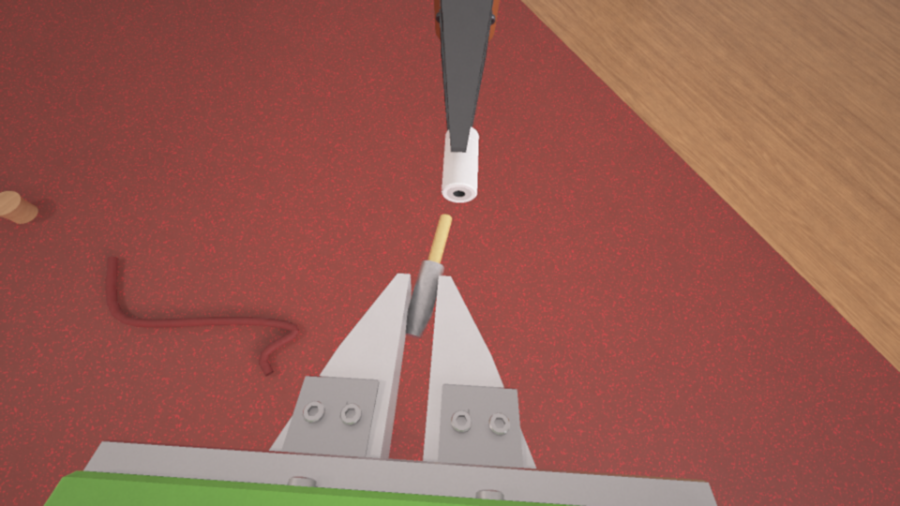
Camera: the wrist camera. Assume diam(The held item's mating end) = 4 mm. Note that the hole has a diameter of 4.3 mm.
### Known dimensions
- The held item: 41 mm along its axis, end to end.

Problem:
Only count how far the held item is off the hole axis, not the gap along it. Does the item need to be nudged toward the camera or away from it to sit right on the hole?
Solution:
Toward it
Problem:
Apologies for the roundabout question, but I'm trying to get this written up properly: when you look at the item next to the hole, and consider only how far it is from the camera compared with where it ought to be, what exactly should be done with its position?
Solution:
Move it closer to the camera
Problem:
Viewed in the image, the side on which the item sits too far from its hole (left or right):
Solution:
Left
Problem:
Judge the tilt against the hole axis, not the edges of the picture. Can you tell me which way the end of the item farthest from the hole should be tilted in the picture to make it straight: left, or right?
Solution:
Right
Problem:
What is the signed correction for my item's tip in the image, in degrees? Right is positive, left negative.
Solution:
-11°
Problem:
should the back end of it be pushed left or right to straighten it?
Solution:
right
